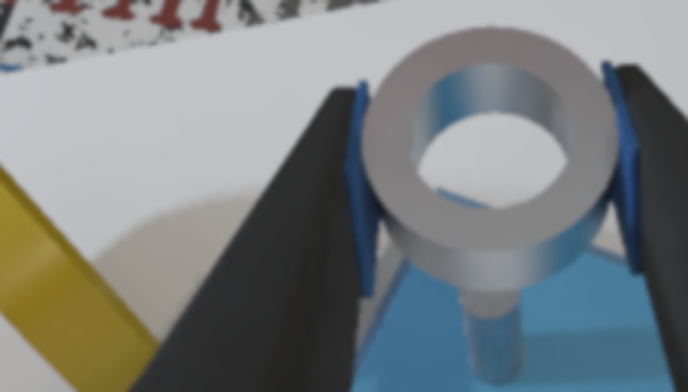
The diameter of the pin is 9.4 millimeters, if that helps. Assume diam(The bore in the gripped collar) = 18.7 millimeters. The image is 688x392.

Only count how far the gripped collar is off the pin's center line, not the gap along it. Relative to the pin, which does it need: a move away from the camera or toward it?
away
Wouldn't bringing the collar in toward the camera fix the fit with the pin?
No
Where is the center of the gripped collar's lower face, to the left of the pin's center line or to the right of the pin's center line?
right
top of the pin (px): (489, 289)
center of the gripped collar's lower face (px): (493, 180)
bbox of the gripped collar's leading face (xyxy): [374, 78, 612, 291]
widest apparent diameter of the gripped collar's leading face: 238 px
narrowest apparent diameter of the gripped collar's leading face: 213 px
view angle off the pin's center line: 21°
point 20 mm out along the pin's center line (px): (483, 236)
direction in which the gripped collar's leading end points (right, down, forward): [0.01, 0.45, 0.89]
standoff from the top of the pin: 40.1 mm
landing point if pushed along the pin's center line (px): (503, 296)
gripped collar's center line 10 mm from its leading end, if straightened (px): (490, 141)
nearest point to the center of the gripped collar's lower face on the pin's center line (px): (476, 171)
